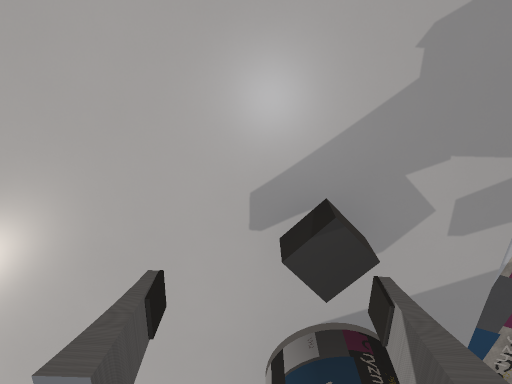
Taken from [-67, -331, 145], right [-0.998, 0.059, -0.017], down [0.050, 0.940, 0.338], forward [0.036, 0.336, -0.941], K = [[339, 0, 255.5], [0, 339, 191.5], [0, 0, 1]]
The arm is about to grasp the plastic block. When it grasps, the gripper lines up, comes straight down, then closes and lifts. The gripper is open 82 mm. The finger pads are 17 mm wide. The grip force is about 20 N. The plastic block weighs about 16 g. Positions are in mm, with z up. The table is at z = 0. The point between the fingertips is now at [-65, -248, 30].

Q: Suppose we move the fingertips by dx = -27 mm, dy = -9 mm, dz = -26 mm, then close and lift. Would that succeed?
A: Yes

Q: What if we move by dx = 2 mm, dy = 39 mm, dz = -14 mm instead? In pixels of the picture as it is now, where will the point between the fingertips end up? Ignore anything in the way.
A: [265, 341]
